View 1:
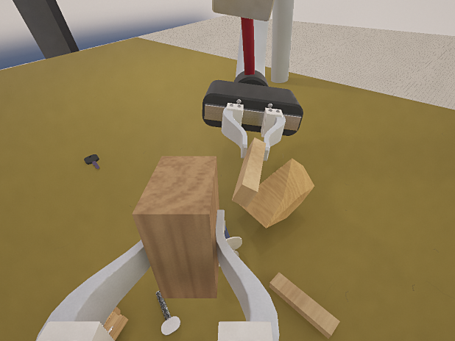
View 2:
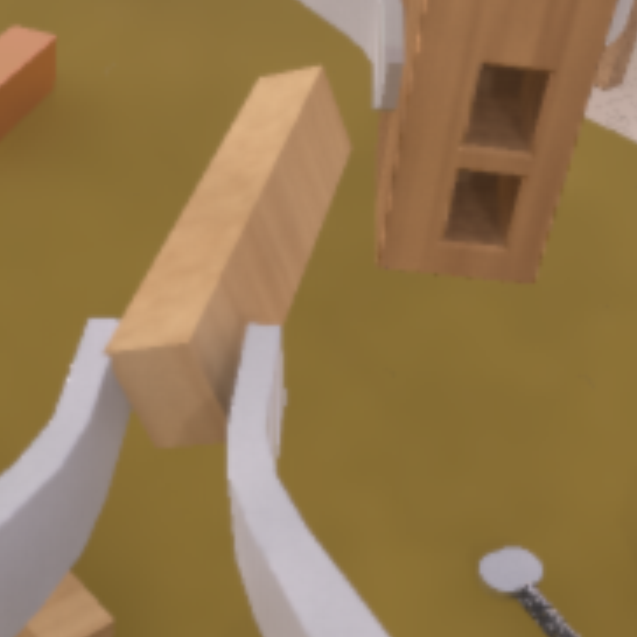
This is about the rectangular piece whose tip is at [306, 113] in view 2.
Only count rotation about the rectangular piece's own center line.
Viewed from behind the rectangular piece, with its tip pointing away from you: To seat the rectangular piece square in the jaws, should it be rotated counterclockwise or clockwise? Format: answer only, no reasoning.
clockwise
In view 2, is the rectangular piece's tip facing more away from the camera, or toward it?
away
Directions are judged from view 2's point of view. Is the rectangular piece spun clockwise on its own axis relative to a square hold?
no
